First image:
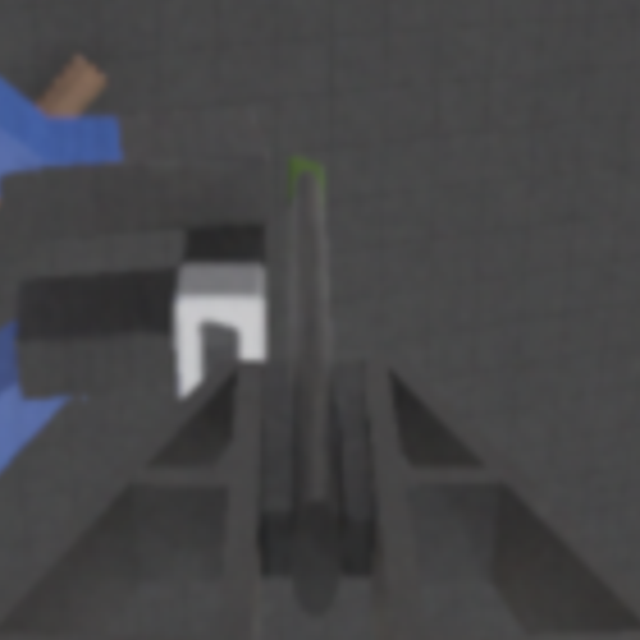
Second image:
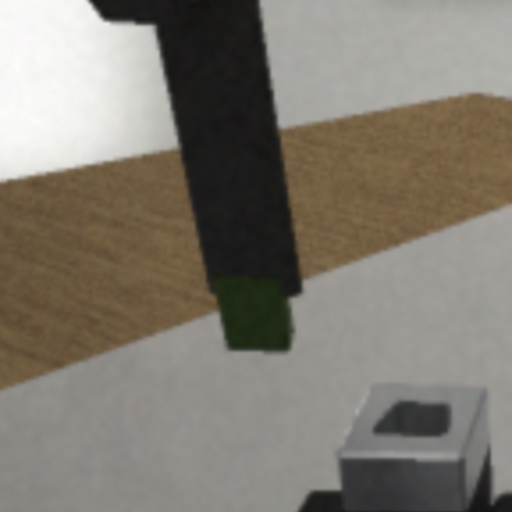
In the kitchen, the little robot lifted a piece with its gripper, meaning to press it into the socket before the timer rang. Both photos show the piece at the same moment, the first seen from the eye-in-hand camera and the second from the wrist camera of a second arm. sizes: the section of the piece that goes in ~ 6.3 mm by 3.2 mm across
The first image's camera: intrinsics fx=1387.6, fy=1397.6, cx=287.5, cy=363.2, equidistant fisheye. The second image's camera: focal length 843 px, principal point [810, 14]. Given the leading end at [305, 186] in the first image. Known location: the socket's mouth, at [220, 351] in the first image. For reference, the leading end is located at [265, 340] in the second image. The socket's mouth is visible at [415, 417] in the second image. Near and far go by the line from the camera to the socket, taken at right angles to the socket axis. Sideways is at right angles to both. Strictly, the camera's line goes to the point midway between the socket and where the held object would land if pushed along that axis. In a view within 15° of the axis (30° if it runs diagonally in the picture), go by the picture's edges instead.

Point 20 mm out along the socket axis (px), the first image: [210, 463]
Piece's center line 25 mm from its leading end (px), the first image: [309, 311]
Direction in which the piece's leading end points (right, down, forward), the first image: [0.00, -0.50, 0.86]
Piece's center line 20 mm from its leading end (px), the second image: [237, 182]
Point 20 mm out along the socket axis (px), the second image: [400, 255]
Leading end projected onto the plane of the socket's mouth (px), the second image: [266, 345]
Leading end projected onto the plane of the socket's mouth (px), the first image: [305, 183]
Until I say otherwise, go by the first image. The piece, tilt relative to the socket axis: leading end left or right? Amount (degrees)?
0°
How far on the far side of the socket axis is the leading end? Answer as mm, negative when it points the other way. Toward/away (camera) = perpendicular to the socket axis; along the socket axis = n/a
-18.7
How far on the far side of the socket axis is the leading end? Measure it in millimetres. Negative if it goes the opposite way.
-18.7
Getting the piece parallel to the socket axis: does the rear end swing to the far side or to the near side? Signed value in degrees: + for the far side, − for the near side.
0
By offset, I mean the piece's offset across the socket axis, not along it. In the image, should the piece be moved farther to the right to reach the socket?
No
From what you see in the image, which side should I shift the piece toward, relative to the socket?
The left
